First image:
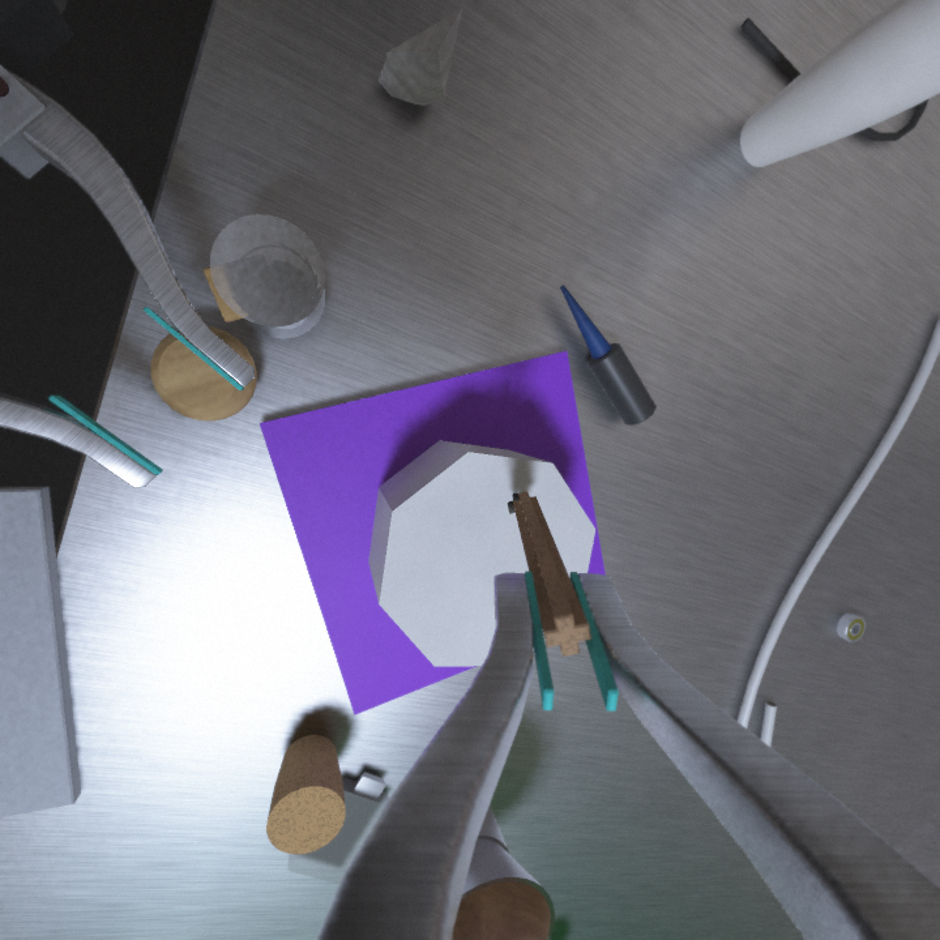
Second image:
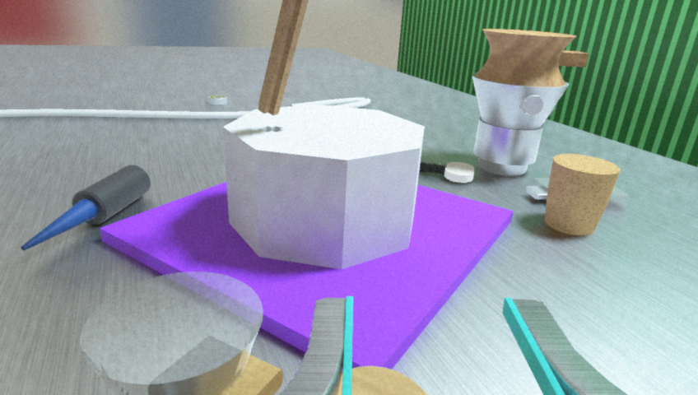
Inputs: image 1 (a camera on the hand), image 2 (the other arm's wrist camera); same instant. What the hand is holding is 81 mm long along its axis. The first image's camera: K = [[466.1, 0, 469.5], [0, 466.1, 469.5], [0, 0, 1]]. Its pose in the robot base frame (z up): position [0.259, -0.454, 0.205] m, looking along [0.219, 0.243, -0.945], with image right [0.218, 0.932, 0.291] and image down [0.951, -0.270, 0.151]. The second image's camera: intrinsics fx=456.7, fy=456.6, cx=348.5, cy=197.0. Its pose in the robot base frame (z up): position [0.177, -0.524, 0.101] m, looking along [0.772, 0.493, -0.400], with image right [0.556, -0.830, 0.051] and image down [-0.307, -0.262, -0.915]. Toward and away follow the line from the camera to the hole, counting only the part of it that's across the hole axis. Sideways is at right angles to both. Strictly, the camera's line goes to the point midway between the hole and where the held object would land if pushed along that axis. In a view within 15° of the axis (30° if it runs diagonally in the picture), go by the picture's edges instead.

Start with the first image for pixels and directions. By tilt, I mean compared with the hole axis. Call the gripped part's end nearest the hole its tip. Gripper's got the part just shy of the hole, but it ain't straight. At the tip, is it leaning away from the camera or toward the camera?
Away
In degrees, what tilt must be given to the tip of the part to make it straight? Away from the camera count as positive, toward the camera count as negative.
-13°
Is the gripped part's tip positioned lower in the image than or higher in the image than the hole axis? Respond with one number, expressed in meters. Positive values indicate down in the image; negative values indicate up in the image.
-0.001
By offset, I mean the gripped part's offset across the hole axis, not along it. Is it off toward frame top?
Yes
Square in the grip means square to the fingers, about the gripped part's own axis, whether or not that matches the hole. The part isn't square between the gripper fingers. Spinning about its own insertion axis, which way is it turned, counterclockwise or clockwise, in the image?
counterclockwise
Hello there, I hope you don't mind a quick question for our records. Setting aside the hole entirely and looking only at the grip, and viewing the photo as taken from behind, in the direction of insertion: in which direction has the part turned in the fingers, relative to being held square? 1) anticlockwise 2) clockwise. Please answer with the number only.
1
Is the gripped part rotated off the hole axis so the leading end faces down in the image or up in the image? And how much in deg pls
13° up
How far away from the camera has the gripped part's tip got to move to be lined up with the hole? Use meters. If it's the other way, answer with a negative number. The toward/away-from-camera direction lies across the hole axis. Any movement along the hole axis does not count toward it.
0.003
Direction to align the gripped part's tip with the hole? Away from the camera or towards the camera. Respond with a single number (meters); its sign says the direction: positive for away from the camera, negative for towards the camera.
0.003
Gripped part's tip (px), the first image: [525, 502]
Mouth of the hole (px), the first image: [520, 504]
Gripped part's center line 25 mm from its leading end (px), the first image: [533, 528]
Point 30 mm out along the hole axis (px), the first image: [558, 526]
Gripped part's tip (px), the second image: [268, 110]
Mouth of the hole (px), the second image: [271, 128]
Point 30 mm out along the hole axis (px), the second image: [270, 52]
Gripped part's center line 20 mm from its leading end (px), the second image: [279, 63]
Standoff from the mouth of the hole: 0.008 m
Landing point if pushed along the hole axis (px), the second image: [268, 130]
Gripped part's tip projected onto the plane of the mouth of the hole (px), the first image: [516, 497]
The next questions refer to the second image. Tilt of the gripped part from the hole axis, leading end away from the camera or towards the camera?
Away
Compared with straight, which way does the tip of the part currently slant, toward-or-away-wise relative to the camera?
Away from the camera
